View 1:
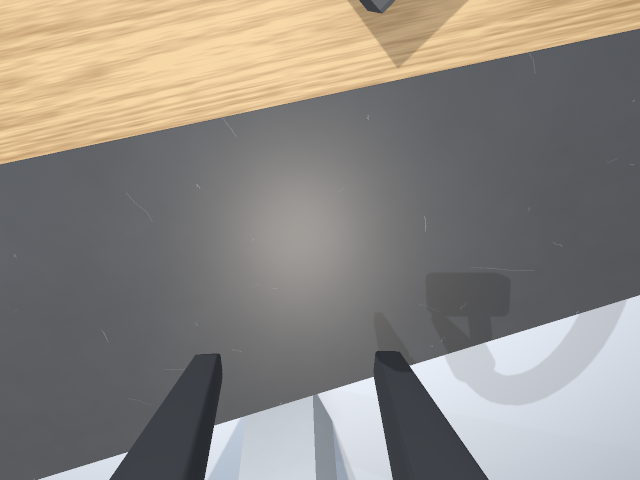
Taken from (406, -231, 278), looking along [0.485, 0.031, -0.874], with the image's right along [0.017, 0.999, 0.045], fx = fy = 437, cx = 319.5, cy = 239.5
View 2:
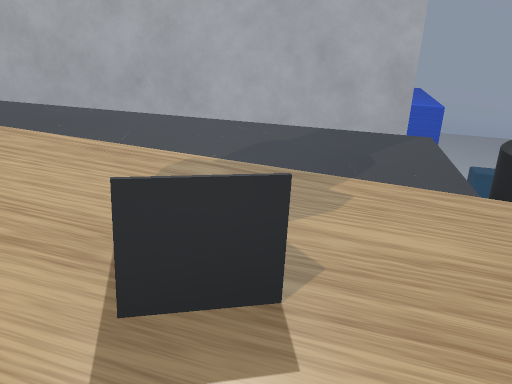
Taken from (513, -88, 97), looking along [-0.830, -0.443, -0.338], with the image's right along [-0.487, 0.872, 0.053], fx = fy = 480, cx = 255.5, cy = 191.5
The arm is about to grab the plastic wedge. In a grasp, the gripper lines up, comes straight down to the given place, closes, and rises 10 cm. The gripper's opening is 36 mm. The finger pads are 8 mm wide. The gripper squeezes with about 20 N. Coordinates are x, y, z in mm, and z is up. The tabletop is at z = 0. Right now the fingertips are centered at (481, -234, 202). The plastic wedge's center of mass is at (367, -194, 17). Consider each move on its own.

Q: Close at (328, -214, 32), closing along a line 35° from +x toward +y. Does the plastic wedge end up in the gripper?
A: No.

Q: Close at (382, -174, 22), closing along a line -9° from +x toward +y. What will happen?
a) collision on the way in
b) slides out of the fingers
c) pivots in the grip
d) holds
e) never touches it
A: a
